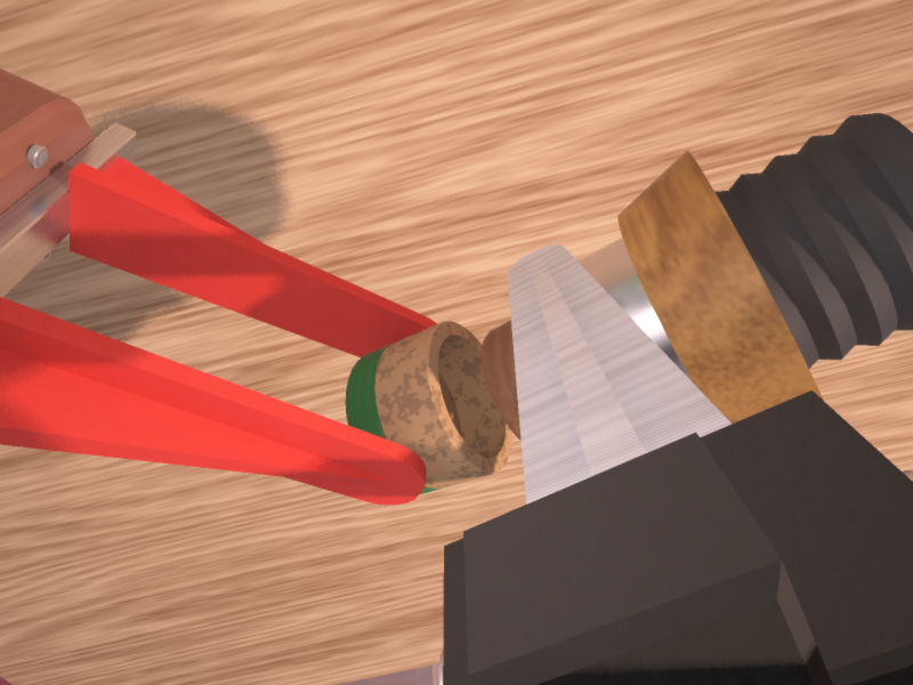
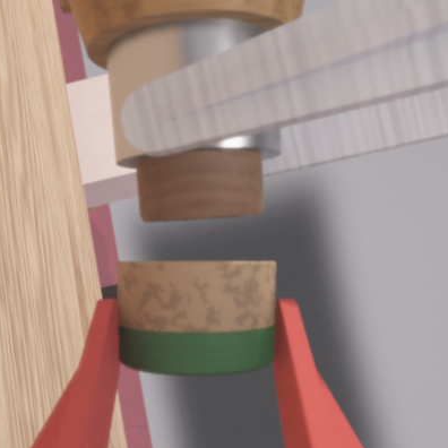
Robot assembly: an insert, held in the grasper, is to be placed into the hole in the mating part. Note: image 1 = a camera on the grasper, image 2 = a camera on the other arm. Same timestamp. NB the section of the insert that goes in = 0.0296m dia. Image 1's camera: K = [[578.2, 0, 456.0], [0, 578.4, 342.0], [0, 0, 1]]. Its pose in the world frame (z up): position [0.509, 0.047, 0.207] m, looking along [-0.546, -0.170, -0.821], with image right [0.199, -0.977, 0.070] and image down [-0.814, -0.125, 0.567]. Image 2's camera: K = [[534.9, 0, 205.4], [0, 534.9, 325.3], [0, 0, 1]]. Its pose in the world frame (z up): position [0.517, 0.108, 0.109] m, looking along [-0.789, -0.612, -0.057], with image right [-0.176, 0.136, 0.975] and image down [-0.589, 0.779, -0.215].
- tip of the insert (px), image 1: [516, 390]
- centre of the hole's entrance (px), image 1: [474, 394]
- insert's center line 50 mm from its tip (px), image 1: [737, 289]
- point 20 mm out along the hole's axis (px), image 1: [551, 367]
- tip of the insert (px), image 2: [202, 218]
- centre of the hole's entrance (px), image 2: [196, 261]
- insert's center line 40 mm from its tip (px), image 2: [191, 38]
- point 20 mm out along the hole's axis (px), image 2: [196, 175]
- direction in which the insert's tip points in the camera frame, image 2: [0.06, 0.98, 0.18]
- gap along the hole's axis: 10.2 mm
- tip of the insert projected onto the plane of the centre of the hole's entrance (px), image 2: [202, 261]
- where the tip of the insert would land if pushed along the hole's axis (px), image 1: [477, 403]

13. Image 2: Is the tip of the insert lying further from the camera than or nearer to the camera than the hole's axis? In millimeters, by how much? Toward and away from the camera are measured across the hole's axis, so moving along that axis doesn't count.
further, 1.8 mm

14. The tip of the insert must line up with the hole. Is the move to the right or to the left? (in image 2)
left

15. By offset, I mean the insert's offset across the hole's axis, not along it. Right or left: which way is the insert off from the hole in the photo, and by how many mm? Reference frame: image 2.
Right, 1.3 mm

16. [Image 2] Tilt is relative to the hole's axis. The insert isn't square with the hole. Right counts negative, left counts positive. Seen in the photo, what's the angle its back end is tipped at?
4°

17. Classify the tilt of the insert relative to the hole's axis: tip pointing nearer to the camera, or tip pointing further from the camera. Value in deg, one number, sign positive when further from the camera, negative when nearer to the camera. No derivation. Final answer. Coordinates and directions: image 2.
4

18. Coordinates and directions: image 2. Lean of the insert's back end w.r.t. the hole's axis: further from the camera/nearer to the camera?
nearer
